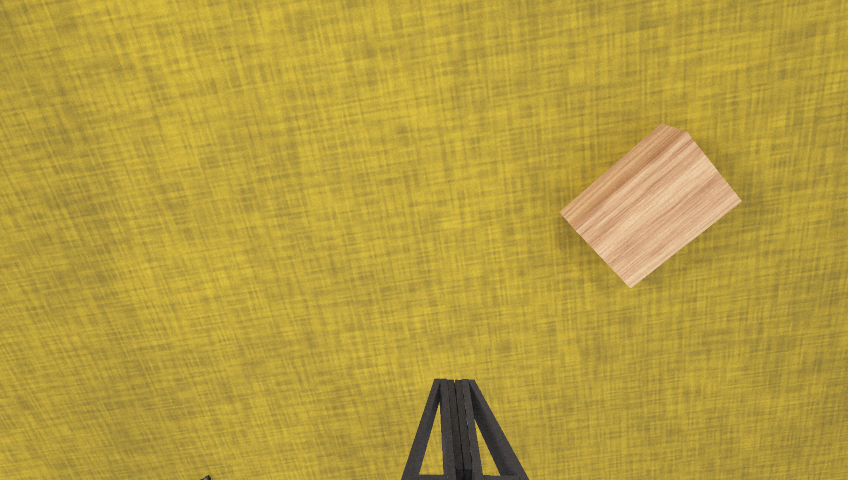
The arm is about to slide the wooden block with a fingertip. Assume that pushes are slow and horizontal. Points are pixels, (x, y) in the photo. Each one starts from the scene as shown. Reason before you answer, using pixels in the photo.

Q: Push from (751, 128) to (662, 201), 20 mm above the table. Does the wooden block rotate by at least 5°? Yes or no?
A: Center of mass: (645, 206)
The line of the push goes through the center of mass.
That leaves almost no lever to turn it.
Answer: No

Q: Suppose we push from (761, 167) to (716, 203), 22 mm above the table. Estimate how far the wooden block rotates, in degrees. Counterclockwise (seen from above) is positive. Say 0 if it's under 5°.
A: Center of mass: (645, 206)
Looking along the push, its line passes 19 mm left of the center of mass.
Pushing on the left turns it clockwise.
Answer: -9

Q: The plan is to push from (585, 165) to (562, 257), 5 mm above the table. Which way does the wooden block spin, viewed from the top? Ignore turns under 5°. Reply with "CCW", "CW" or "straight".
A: Center of mass: (645, 206)
Looking along the push, its line passes 34 mm right of the center of mass.
Pushing on the right turns it counterclockwise.
Answer: CCW
